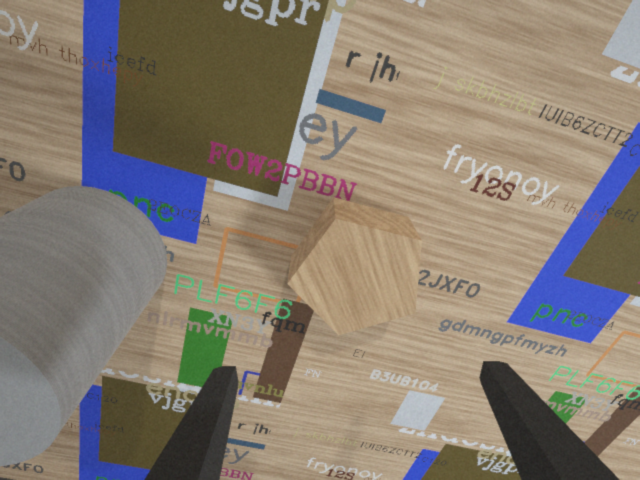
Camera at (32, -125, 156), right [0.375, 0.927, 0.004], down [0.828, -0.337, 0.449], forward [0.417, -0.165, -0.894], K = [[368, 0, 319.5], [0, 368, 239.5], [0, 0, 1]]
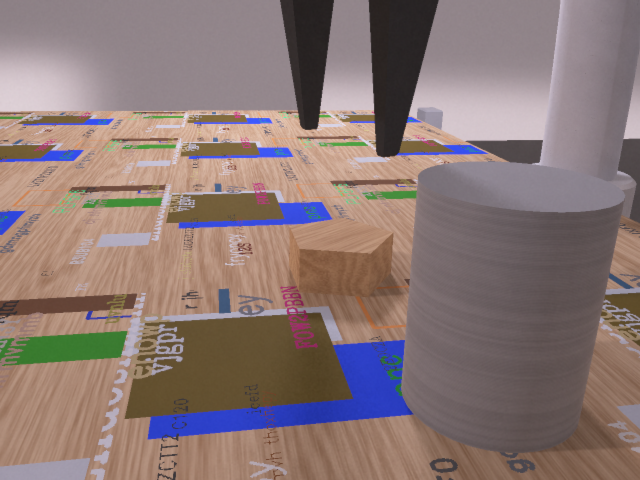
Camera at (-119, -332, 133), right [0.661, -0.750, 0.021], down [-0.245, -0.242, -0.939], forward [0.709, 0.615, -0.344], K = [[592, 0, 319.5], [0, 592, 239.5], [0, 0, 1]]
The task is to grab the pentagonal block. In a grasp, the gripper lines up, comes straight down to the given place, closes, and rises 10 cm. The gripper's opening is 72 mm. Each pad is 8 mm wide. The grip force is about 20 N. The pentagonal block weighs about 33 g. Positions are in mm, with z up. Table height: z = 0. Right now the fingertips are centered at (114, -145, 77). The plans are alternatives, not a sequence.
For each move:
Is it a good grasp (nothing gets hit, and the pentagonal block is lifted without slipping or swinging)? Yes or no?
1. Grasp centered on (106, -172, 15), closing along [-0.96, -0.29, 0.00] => No
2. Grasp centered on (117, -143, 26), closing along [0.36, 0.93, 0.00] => No
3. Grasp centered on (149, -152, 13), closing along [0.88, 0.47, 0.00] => No
